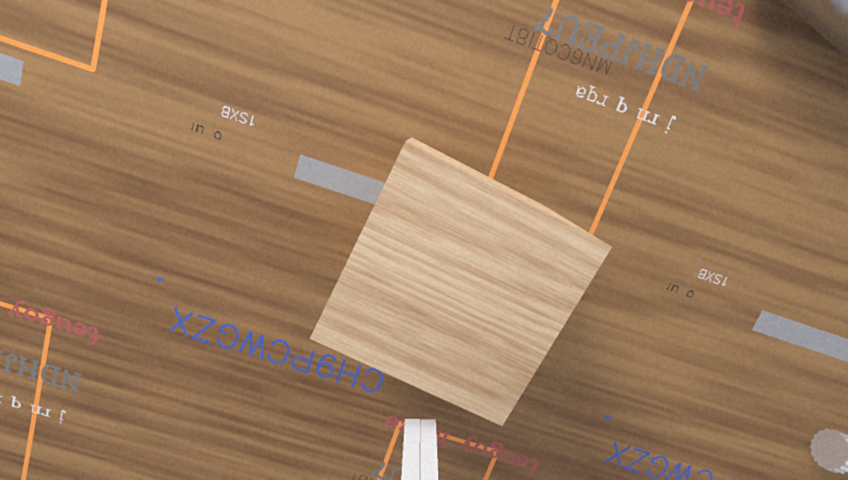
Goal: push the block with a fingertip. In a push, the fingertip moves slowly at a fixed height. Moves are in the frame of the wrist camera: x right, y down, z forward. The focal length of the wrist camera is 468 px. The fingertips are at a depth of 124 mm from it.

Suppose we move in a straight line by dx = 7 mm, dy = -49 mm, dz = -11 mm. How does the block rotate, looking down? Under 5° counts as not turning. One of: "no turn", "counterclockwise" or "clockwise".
no turn

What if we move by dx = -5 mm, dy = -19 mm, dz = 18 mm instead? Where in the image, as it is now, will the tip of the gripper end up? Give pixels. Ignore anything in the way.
[402, 362]

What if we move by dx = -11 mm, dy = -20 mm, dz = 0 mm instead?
[379, 374]

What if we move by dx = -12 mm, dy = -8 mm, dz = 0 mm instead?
[374, 421]

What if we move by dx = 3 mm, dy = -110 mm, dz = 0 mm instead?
[431, 36]
